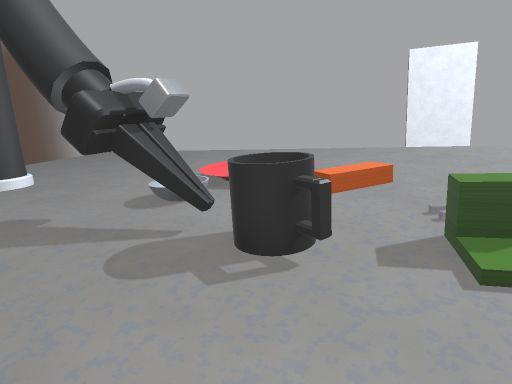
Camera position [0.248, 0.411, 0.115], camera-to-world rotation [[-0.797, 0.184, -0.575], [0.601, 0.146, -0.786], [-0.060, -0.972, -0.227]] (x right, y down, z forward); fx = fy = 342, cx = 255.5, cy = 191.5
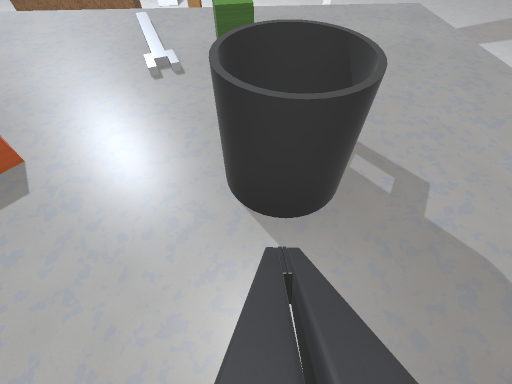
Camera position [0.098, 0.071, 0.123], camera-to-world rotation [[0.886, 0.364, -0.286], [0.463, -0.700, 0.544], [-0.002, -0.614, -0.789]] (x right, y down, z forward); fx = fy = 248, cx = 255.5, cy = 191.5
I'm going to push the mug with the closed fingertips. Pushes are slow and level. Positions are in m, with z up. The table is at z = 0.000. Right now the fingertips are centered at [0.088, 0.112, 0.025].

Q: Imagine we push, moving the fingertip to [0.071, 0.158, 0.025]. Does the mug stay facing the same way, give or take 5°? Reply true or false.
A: true

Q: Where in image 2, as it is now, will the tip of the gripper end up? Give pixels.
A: [287, 172]

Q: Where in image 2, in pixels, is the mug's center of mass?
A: [290, 126]

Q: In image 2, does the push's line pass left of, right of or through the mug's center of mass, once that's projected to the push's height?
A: Through it

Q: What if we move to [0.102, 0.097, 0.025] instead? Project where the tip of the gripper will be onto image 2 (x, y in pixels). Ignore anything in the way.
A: [300, 312]
